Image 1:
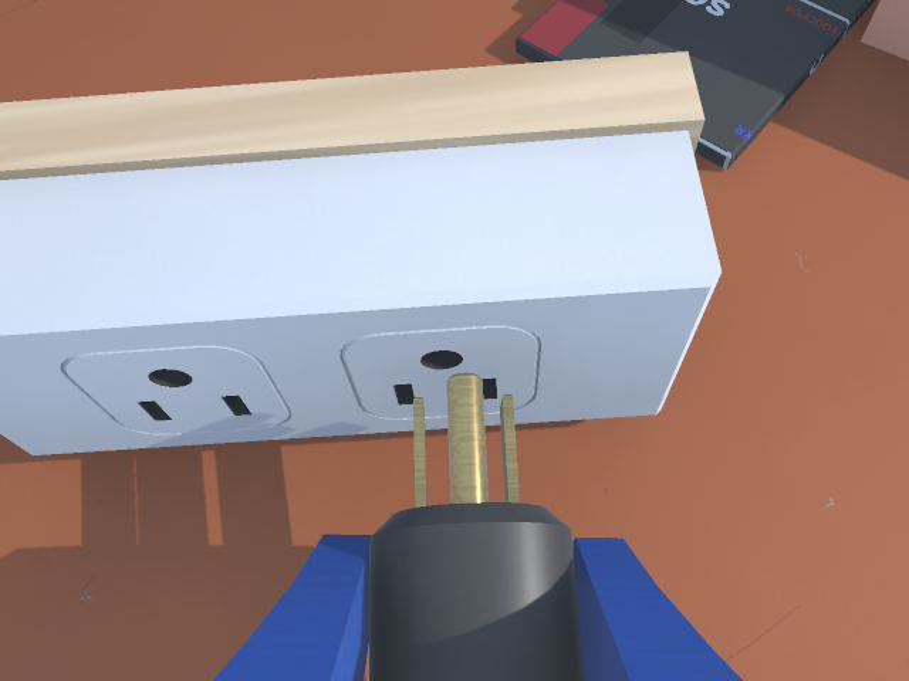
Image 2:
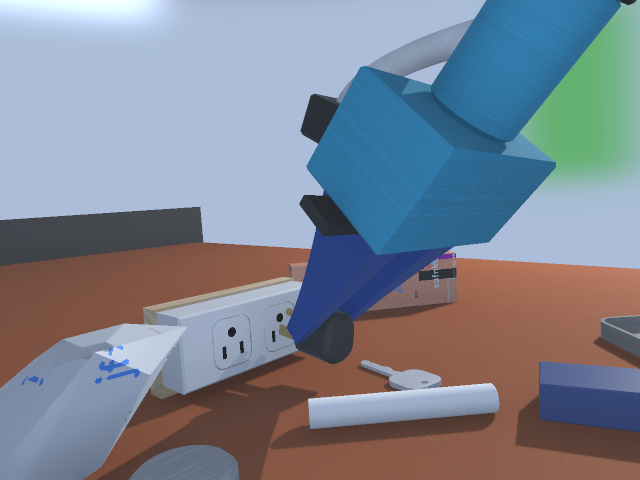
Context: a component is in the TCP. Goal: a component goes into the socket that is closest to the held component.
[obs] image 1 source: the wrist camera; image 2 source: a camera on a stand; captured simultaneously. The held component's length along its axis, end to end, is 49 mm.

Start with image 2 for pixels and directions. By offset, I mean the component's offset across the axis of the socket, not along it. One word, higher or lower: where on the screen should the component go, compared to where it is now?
lower

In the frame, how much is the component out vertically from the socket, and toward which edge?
5.1 mm, toward the top edge

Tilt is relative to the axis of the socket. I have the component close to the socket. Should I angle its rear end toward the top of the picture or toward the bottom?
Top

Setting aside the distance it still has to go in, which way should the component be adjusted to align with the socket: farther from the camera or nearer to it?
Nearer

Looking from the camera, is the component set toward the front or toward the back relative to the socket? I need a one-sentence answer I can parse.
It is set toward the back.

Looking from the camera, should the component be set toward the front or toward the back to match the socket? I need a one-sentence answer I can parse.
It should be set toward the front.

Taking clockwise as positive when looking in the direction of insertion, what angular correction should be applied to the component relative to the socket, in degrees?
-3°
